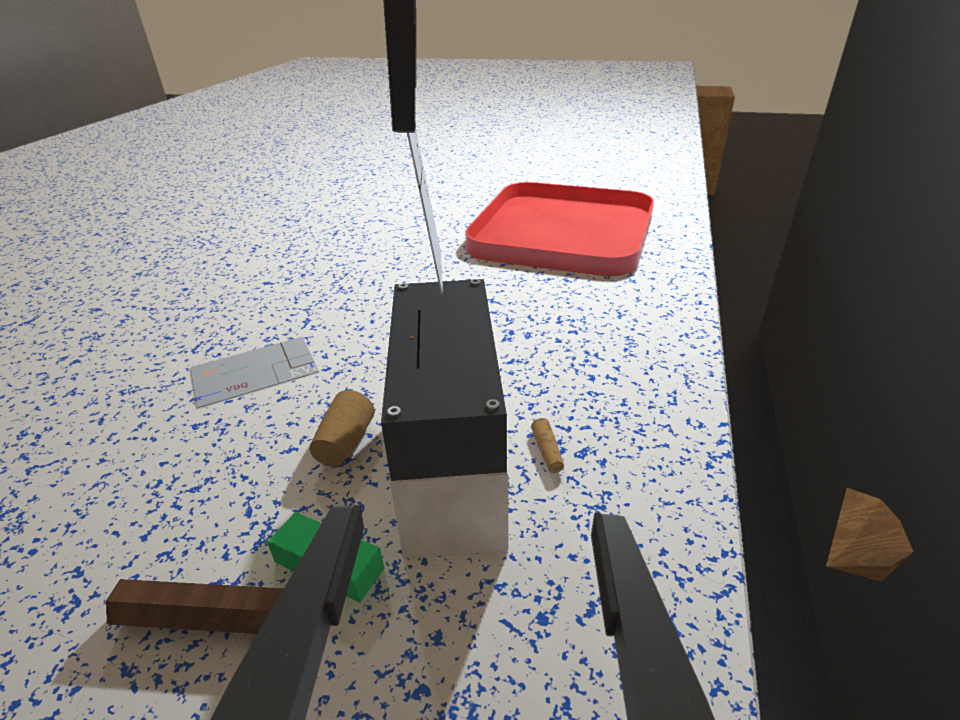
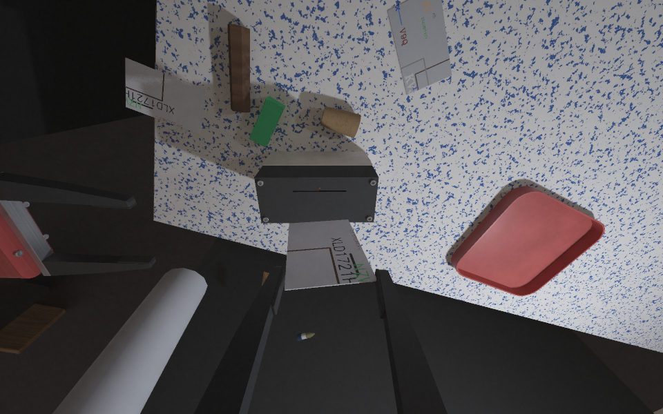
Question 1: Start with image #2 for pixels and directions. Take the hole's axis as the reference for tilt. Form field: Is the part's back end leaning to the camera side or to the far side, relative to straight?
The back end leans 7° to the camera side.
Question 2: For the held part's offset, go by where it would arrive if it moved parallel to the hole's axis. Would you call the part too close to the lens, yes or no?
No
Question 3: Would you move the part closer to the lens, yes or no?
Yes
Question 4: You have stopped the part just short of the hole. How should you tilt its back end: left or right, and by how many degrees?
Left, 6°
